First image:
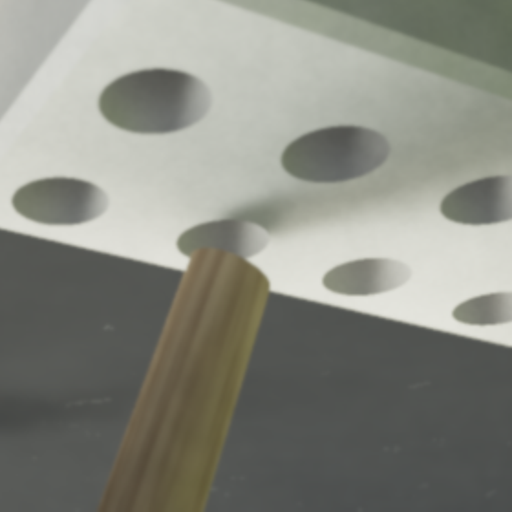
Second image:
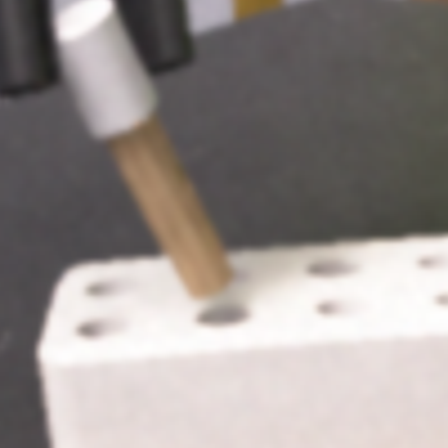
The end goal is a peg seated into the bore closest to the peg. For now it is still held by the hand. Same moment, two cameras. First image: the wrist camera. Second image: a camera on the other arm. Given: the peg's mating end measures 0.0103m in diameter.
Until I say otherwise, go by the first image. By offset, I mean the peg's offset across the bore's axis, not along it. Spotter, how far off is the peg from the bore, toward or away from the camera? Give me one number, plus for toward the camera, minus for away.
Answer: +4.2 mm

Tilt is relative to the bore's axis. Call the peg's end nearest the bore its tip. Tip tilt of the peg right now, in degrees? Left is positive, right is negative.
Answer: -24°

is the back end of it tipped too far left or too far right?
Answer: left
